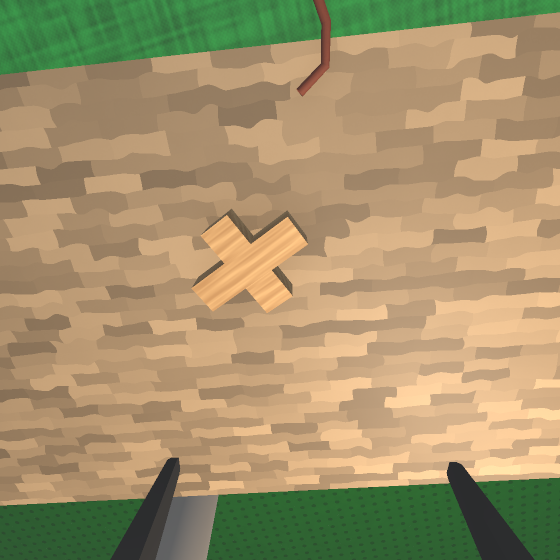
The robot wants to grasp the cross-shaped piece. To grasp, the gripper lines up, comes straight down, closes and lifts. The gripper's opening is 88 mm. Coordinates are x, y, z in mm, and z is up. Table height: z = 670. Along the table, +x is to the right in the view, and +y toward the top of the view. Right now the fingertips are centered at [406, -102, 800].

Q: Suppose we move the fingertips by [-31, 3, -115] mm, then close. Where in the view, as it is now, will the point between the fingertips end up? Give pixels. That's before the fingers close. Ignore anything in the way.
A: [250, 302]

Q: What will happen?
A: It slips out as the fingers close.

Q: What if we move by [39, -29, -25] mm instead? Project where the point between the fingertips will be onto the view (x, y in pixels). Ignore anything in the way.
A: [399, 465]

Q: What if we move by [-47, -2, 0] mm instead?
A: [171, 467]

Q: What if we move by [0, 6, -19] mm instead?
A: [310, 408]

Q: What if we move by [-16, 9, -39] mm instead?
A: [269, 369]
